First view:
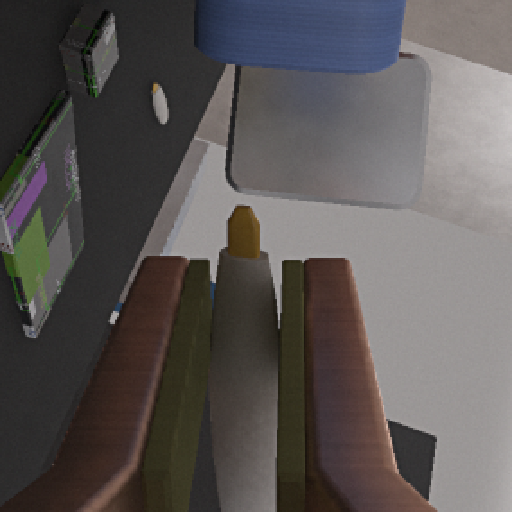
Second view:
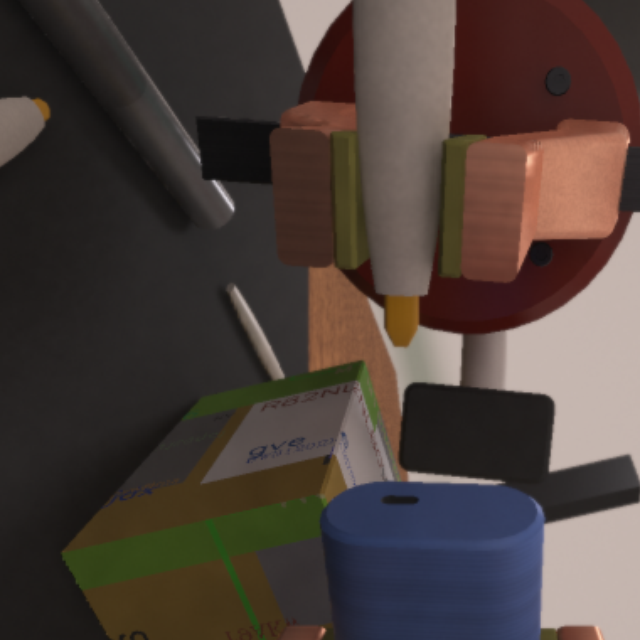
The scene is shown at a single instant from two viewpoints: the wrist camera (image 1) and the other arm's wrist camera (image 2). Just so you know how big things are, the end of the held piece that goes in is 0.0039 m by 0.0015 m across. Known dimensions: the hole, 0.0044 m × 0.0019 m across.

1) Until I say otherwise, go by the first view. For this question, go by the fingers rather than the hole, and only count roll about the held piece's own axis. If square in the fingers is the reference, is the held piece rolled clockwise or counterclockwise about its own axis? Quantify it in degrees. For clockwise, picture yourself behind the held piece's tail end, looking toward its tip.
counterclockwise, 11.6°
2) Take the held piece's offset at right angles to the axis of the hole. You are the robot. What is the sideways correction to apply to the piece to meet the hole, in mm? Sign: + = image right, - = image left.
+1.2 mm
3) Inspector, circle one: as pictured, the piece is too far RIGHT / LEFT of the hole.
Left
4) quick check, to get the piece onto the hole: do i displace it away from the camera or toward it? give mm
away from the camera, 10.3 mm
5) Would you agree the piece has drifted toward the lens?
Yes
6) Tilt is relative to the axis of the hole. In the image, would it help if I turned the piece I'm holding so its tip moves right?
Yes
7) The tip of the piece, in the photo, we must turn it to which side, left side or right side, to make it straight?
right
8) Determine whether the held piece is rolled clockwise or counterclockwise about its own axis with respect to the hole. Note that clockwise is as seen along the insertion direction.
counterclockwise
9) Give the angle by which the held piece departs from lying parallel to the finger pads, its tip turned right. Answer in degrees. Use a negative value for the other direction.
0.0
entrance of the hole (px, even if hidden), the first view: (263, 54)
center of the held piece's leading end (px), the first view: (243, 206)
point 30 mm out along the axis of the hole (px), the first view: (248, 263)
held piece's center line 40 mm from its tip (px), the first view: (247, 464)
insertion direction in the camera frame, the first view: [0.08, -0.93, -0.36]
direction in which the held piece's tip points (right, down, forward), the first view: [0.01, -0.93, -0.36]
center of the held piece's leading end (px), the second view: (400, 346)
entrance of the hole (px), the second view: (399, 500)
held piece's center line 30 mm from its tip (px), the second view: (404, 54)
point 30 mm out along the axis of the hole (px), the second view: (381, 223)
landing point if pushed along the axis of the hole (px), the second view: (407, 458)
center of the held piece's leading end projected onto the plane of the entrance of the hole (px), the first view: (250, 86)
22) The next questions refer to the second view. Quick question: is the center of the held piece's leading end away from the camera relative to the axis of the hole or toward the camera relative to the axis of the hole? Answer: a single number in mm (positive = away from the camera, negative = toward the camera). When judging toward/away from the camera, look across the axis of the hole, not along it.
10.3
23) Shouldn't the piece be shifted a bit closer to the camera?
Yes
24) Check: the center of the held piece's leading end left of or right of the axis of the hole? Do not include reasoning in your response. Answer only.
right
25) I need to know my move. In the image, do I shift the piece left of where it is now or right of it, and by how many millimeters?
Left of it, 1.3 mm
